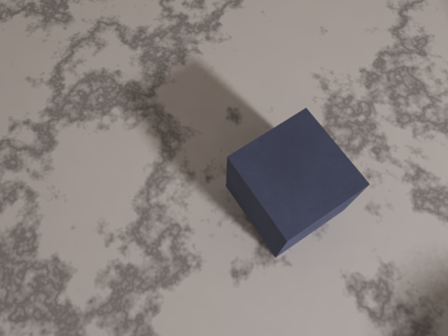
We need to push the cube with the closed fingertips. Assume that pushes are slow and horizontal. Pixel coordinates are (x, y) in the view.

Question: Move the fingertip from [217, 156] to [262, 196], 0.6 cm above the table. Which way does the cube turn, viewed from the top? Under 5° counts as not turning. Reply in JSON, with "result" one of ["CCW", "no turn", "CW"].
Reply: {"result": "CCW"}
